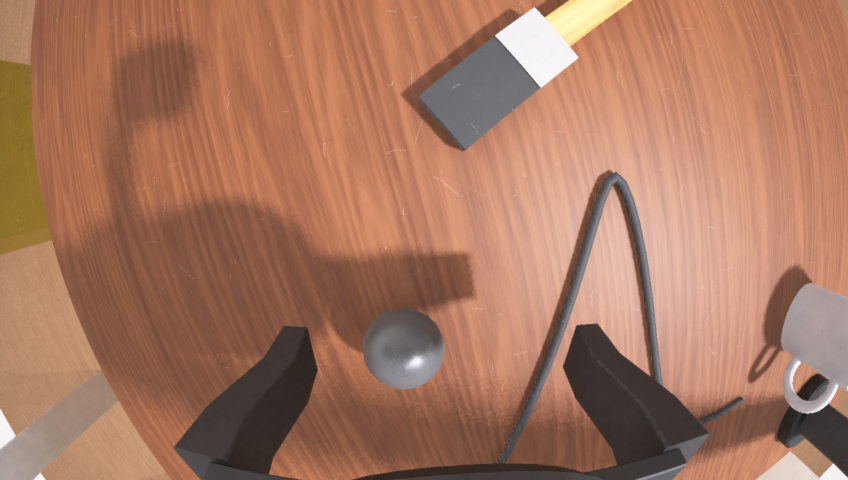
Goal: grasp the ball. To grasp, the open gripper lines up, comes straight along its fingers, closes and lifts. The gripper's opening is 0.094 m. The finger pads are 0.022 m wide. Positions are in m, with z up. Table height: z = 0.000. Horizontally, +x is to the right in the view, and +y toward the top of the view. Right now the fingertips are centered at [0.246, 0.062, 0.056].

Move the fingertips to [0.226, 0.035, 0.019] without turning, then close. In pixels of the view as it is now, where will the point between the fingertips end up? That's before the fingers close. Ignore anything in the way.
[396, 366]

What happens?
It's held firmly, and lifts cleanly.

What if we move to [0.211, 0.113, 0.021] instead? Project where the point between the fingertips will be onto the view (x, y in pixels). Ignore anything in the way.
[355, 200]

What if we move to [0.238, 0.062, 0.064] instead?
[422, 365]

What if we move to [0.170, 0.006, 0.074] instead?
[256, 478]

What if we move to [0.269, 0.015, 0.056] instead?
[495, 446]

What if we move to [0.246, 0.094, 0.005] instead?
[438, 238]

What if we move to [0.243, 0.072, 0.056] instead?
[436, 329]
